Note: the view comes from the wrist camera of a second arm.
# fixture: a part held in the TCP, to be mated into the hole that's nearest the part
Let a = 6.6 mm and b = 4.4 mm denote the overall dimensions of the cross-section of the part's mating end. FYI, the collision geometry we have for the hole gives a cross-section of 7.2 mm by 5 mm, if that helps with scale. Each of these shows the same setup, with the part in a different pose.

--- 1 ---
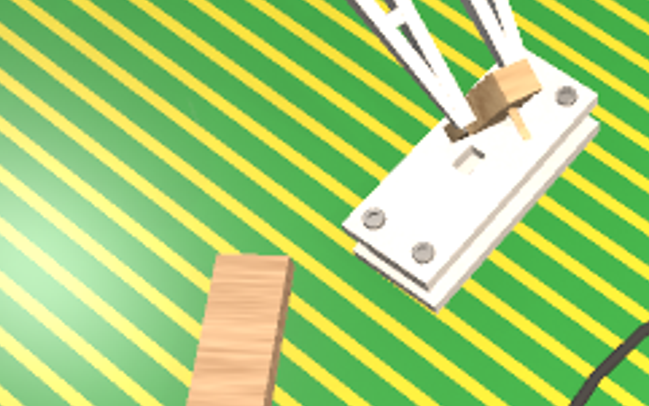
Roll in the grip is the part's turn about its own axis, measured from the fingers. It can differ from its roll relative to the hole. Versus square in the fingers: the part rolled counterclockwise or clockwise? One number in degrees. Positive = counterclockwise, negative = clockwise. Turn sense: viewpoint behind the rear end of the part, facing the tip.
-4

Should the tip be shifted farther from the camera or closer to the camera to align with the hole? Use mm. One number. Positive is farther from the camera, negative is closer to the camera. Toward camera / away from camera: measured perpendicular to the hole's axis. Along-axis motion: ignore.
-2.1

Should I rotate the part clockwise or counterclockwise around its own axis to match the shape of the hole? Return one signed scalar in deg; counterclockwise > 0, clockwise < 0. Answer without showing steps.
17

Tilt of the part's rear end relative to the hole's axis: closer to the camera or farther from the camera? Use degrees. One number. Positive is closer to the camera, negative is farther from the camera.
18

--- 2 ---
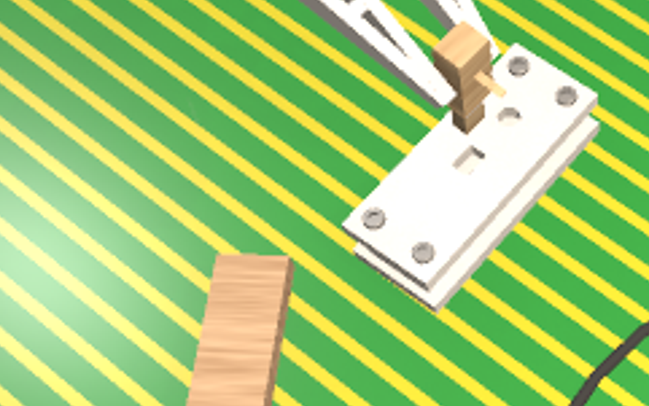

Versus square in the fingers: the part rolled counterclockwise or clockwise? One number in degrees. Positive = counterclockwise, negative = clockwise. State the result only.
0

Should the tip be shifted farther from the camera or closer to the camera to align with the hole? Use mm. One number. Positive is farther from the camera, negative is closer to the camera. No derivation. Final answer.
-2.7

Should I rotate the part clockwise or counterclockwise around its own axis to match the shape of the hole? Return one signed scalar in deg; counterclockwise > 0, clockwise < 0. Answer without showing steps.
2

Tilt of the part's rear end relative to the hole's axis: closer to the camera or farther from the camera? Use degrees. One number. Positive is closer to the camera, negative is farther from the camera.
5

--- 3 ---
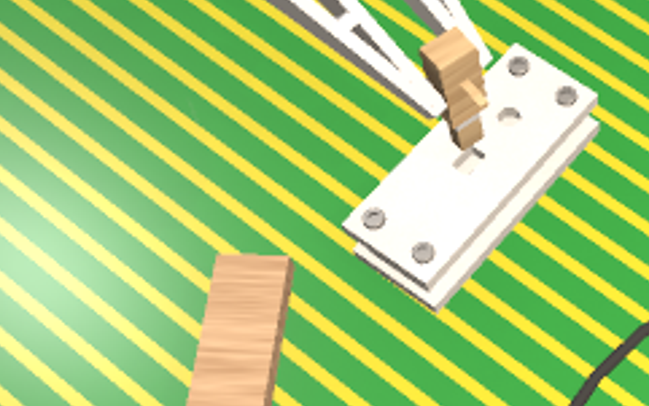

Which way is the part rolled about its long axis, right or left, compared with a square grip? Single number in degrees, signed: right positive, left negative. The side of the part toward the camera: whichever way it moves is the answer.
-14

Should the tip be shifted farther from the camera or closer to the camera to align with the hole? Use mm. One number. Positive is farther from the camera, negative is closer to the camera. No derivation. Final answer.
1.0

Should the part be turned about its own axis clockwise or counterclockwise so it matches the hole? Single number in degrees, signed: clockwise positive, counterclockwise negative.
-14

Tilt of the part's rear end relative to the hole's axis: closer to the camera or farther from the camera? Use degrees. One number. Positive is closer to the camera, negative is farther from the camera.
-2
